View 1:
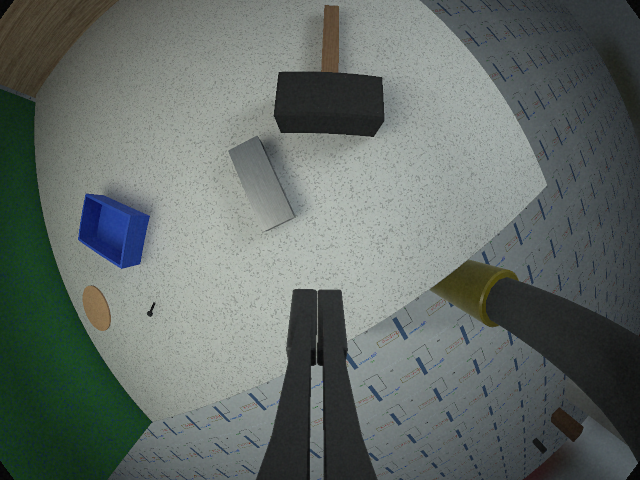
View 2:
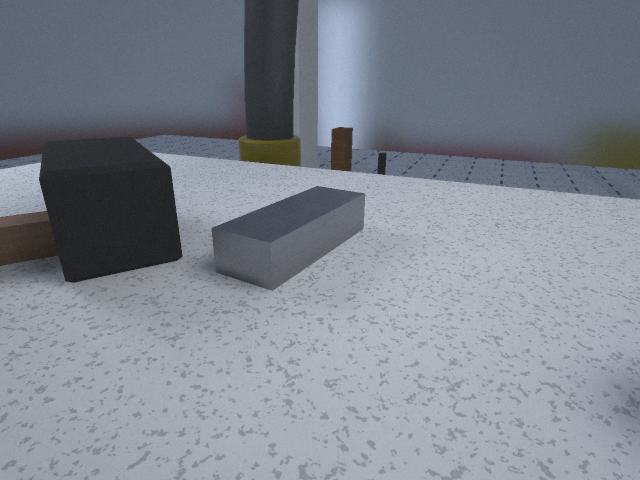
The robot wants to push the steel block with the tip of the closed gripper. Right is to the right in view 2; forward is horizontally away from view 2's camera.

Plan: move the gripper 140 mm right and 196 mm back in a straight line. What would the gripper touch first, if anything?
Nothing
